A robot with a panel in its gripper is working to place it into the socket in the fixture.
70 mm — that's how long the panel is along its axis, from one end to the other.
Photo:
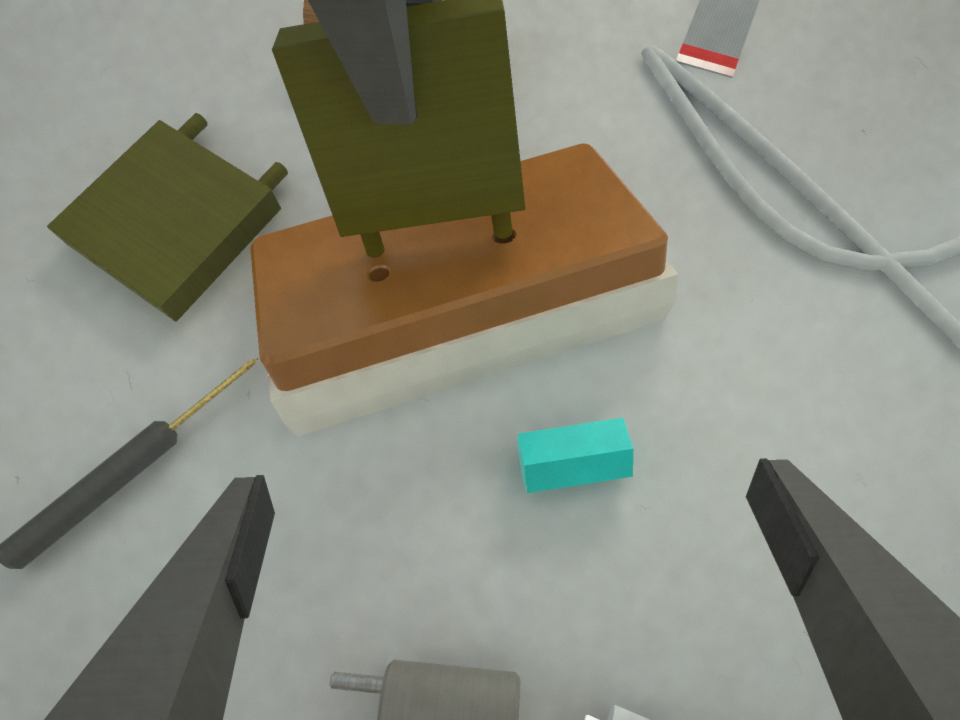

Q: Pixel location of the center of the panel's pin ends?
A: [439, 243]

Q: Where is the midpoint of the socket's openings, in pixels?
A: [442, 254]

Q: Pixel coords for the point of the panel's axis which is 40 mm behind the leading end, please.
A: [413, 129]

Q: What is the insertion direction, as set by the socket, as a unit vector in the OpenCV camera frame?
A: [0.14, 0.66, 0.74]

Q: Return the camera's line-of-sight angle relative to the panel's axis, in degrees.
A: 53°

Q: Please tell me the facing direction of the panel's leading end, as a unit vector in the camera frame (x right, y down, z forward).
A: [0.14, 0.66, 0.74]

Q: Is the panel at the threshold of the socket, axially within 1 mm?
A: yes

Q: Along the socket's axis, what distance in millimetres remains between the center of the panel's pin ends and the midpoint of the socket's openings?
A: 0.1 mm

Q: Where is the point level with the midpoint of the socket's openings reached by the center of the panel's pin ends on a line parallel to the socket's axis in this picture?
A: [439, 243]

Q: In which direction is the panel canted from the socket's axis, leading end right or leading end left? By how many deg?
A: 0°

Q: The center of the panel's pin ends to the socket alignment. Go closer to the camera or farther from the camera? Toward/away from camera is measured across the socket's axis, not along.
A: closer

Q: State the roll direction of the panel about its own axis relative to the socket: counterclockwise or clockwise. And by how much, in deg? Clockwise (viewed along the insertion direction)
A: clockwise, 14°

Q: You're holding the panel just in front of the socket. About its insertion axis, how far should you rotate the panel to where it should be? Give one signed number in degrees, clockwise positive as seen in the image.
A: -14°

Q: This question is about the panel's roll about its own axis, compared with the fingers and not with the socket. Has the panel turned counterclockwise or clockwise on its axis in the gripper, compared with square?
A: counterclockwise

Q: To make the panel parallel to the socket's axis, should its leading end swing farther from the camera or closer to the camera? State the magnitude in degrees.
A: 0°

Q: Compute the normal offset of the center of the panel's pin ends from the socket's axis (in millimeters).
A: 5.7 mm
